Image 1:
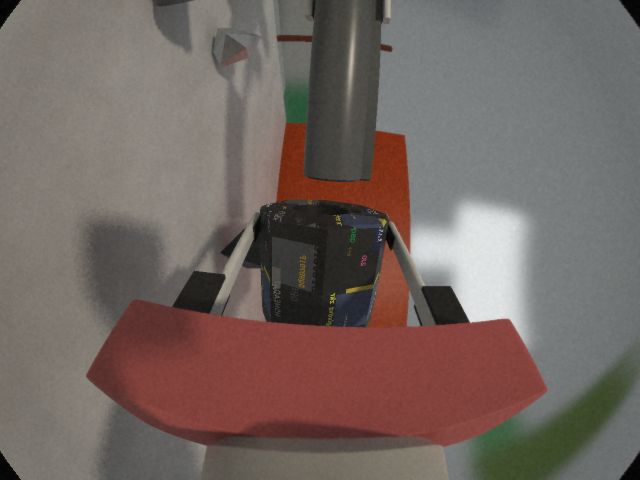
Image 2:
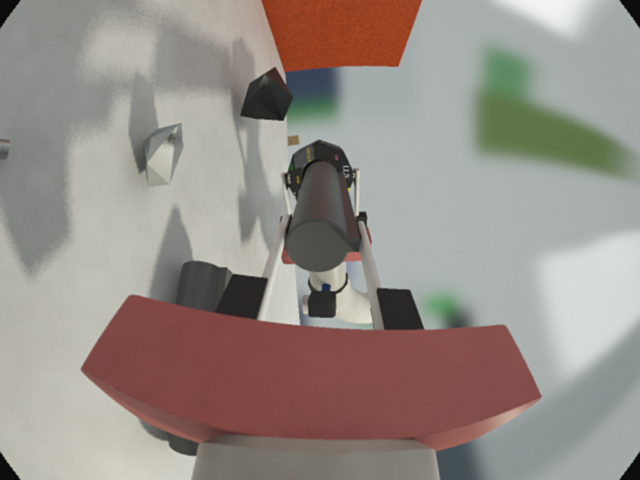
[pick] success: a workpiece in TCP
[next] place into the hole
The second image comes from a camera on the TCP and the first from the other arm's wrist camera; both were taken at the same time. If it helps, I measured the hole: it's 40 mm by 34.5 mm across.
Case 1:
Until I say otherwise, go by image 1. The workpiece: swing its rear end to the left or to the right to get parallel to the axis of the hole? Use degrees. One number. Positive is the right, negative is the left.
0

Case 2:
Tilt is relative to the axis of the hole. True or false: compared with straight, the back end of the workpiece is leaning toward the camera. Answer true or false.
true

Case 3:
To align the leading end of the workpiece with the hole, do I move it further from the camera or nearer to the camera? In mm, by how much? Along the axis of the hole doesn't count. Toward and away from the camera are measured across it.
nearer, 1 mm
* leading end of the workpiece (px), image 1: x=331, y=177
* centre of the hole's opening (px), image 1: x=321, y=208
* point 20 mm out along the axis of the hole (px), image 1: x=323, y=175
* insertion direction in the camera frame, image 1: [-0.07, 0.95, 0.31]
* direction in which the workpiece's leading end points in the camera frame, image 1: [-0.06, 0.92, 0.39]
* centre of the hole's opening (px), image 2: x=317, y=175
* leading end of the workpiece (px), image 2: x=321, y=177
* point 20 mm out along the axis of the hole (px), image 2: x=316, y=178
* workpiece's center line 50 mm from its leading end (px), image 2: x=320, y=193
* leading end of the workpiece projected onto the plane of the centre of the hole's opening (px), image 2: x=321, y=173
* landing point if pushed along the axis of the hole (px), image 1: x=329, y=208

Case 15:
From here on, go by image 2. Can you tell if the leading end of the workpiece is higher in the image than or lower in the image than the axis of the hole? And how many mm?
higher, 1 mm

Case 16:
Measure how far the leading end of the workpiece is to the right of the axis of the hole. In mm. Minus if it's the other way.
5
